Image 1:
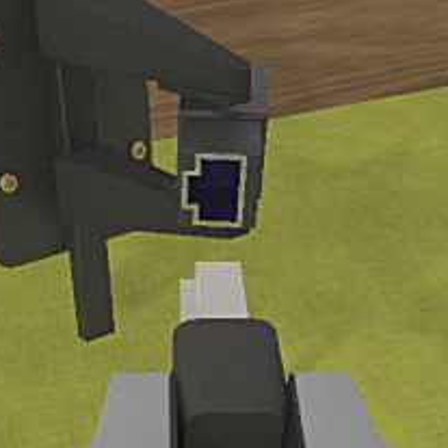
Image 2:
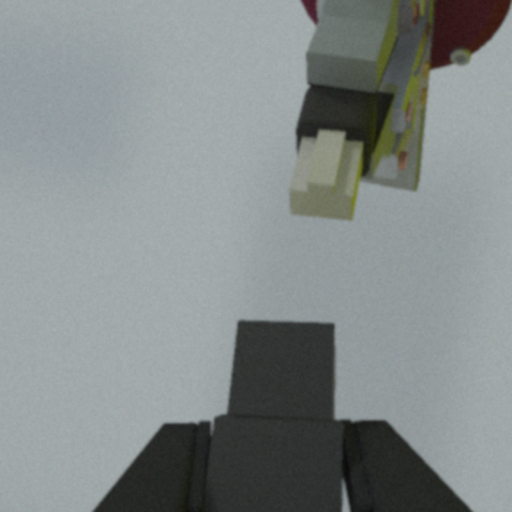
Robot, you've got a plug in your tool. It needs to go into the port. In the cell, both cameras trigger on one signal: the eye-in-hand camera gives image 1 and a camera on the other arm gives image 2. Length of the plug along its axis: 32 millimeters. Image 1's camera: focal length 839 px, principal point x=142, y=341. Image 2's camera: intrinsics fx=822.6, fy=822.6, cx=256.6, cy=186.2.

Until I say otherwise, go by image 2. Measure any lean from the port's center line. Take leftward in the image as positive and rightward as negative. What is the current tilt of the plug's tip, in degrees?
7.1°
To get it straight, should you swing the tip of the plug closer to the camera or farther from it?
farther
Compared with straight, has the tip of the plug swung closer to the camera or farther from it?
closer
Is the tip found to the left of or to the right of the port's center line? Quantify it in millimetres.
Right, 4.1 mm
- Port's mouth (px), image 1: x=219, y=191
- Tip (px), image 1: x=215, y=290
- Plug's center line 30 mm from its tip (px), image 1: x=230, y=432
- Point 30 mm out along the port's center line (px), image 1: x=216, y=272
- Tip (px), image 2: x=320, y=206
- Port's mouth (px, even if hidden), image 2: x=288, y=343
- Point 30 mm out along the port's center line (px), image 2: x=298, y=198
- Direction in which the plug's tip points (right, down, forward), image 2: [-0.21, 0.69, -0.69]
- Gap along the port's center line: 28.5 mm
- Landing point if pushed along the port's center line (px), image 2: x=314, y=344
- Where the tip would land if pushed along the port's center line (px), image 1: x=218, y=211
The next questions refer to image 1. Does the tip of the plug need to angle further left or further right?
Further right
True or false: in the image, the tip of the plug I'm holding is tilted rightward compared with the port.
False
